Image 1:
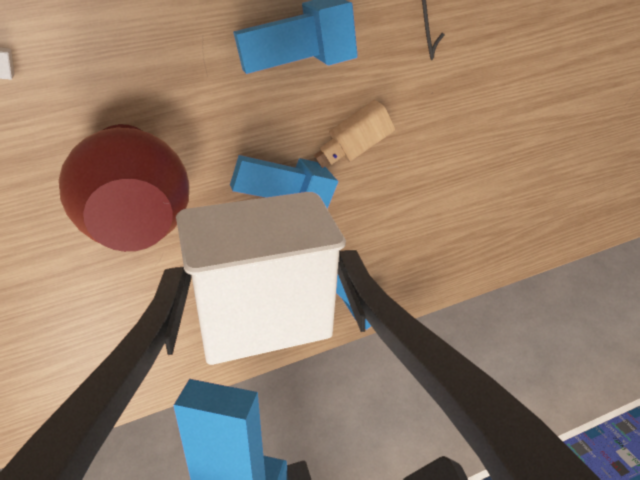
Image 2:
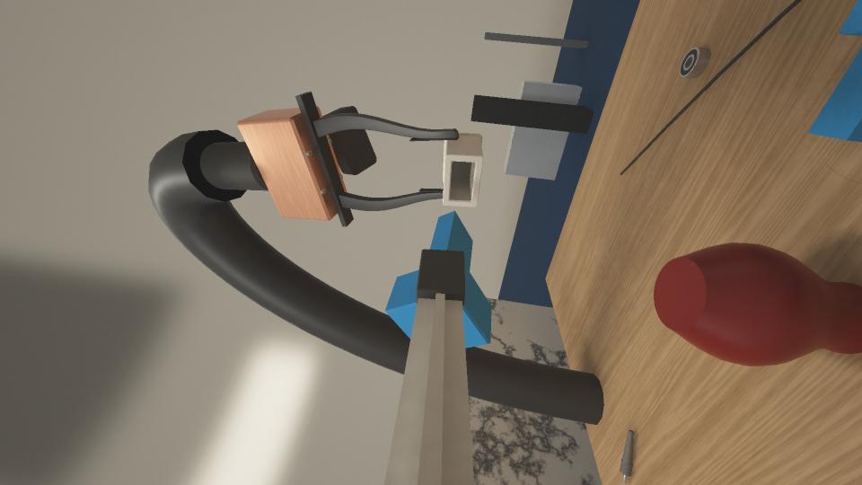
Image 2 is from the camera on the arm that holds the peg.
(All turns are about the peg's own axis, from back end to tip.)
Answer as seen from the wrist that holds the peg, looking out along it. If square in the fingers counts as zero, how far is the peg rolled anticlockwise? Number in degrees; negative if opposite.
31.4
